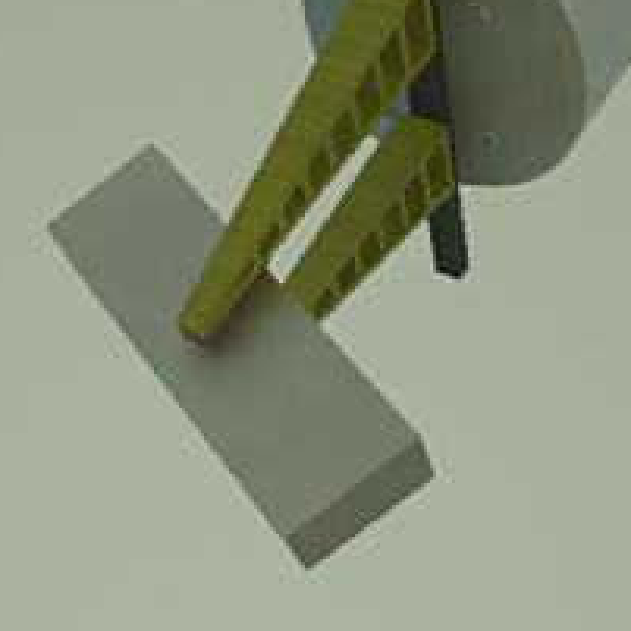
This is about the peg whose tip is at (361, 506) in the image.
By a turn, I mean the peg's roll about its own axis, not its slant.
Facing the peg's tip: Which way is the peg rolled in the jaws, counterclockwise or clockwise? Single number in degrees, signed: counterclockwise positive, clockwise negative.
4
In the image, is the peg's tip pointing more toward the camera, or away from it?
toward
